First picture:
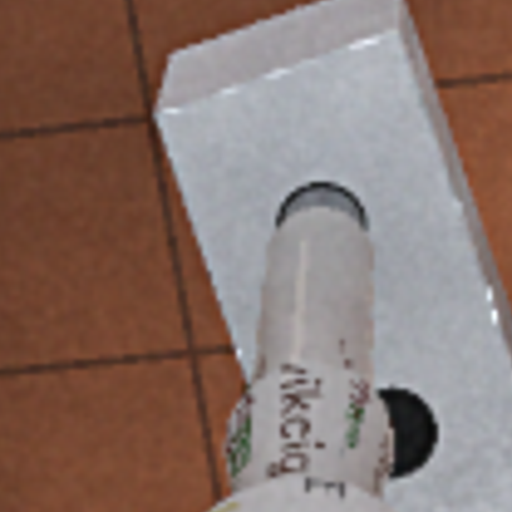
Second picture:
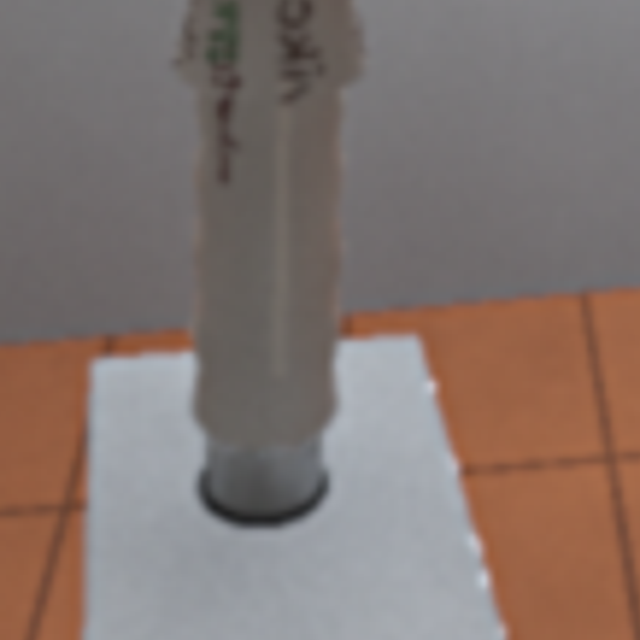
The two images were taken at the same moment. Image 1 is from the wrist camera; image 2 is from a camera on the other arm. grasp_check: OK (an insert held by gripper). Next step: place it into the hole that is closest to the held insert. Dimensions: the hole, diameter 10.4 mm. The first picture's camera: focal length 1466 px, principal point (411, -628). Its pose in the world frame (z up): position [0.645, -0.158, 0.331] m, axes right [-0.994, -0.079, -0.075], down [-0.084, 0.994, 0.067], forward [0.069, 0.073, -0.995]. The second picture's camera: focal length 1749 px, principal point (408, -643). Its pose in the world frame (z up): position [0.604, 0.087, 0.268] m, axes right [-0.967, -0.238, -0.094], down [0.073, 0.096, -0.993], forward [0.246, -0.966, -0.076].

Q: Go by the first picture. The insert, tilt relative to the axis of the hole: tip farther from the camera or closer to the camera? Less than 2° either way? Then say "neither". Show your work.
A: If it were straight, the insert would be seen about 30° from end-on
It's seen about 30° from end-on
Its tail end leans 30 - 30 = 0°
Answer: neither
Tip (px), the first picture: (321, 227)
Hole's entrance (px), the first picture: (321, 227)
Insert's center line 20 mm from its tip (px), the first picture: (315, 338)
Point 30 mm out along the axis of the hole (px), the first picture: (312, 405)
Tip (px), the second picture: (263, 479)
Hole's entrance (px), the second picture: (263, 482)
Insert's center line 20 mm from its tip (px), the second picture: (268, 244)
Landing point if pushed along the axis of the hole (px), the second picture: (263, 481)
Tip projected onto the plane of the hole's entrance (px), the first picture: (321, 226)
